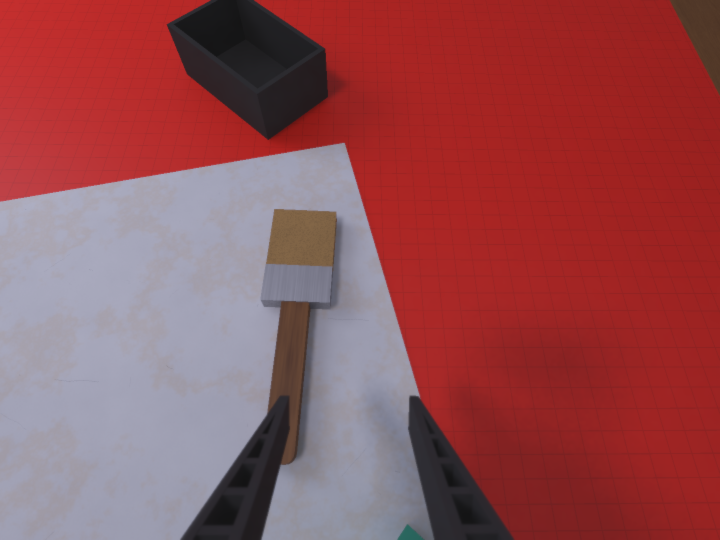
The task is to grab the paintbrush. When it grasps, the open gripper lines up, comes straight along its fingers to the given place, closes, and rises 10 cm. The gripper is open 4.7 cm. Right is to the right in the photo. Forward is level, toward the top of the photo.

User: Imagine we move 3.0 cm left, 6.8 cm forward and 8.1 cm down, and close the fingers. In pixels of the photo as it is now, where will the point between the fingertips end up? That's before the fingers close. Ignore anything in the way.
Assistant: [302, 316]

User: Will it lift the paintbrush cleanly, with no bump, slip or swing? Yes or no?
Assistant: Yes

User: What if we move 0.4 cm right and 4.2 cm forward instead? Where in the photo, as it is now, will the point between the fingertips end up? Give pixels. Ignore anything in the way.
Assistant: [360, 312]

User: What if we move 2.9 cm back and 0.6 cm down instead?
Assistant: [348, 494]
